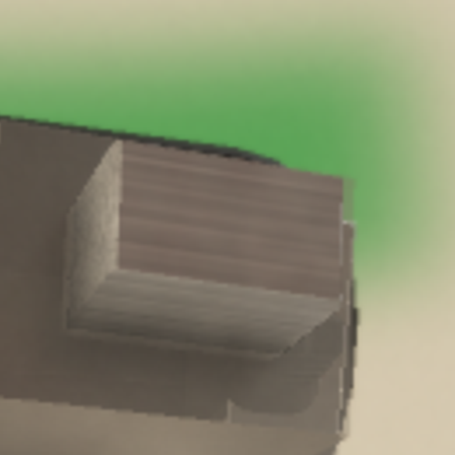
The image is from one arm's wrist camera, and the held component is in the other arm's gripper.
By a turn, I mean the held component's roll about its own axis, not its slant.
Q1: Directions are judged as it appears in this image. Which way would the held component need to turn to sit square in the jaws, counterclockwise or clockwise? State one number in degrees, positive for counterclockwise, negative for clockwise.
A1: 2.2
